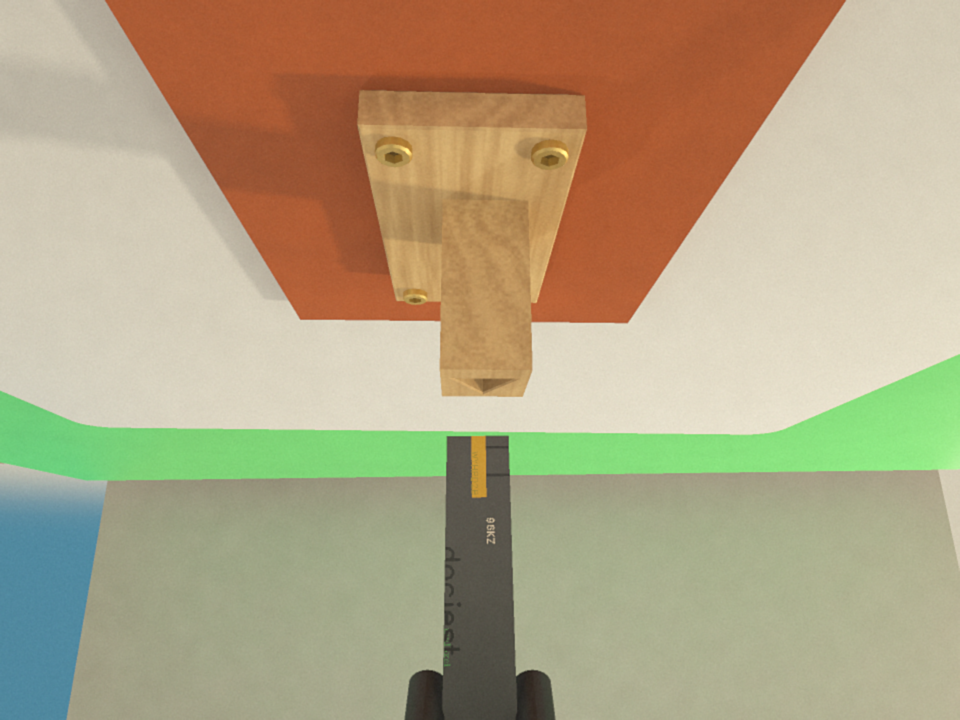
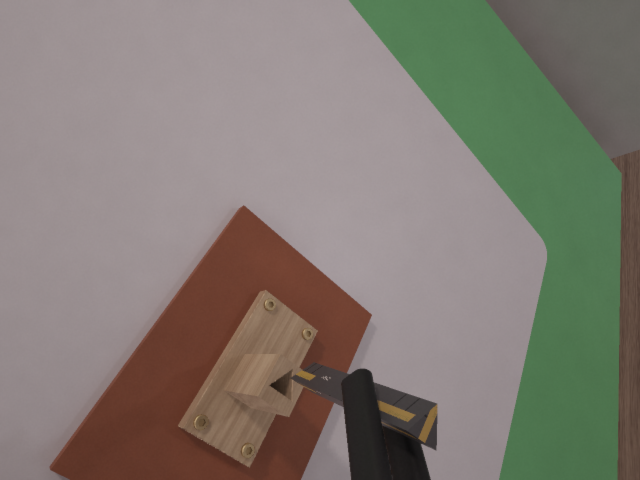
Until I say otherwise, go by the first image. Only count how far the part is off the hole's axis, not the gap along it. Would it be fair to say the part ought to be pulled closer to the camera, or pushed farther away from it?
pulled
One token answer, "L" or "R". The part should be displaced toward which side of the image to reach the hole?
R
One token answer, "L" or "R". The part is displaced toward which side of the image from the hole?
L
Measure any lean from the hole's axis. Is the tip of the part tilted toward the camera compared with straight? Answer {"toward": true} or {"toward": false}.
{"toward": false}
